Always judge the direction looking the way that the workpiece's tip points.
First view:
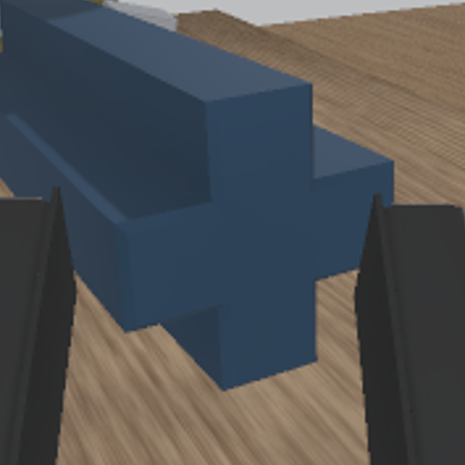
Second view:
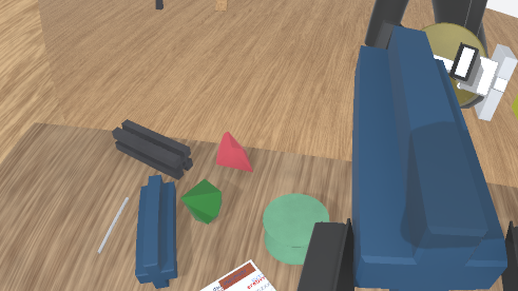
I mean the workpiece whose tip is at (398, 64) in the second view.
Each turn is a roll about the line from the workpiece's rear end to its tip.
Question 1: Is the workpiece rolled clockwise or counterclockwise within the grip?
clockwise
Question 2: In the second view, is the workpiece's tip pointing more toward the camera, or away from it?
away
